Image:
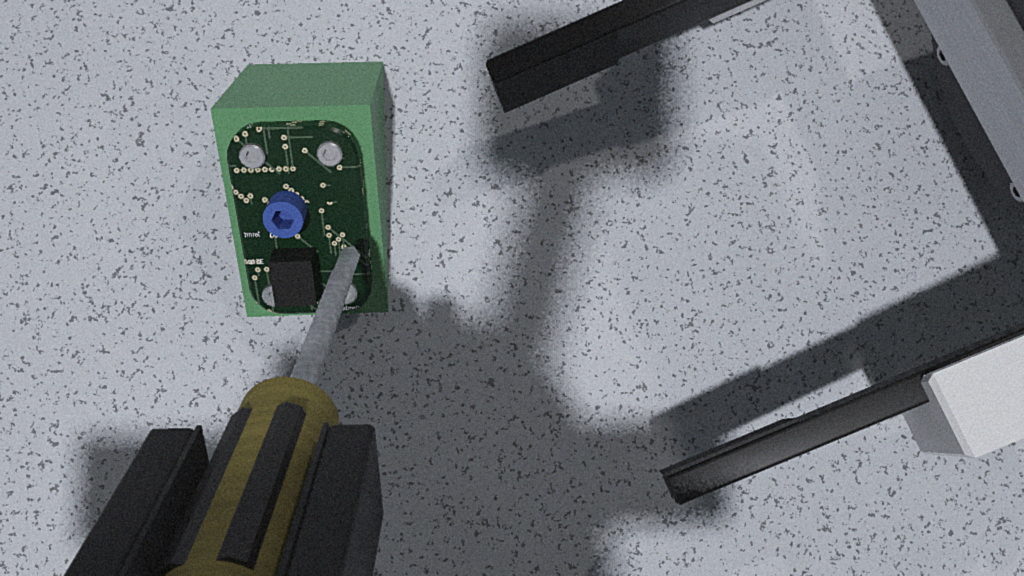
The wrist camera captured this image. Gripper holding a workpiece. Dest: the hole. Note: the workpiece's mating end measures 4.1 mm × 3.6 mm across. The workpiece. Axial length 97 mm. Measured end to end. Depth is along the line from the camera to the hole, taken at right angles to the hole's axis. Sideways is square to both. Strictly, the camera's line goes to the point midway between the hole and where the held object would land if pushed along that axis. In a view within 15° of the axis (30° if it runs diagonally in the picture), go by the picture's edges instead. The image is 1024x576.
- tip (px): x=349, y=254
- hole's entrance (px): x=282, y=220
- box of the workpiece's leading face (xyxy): [339, 246, 359, 262]
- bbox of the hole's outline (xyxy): [271, 210, 293, 229]
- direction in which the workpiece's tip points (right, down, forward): [-0.02, -0.45, 0.89]
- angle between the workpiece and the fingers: 0 degrees
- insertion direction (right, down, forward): [-0.06, -0.47, 0.88]
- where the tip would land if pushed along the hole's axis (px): x=353, y=240
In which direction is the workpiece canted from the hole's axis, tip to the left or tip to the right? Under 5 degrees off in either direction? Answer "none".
none
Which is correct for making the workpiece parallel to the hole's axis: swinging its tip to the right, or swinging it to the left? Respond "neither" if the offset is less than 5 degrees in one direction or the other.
neither
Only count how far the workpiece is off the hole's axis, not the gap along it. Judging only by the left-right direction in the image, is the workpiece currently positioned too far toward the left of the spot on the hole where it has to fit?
No
